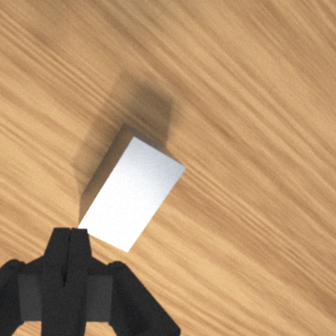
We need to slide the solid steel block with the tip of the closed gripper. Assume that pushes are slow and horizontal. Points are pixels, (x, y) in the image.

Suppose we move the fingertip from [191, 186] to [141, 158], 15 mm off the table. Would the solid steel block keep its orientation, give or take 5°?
No
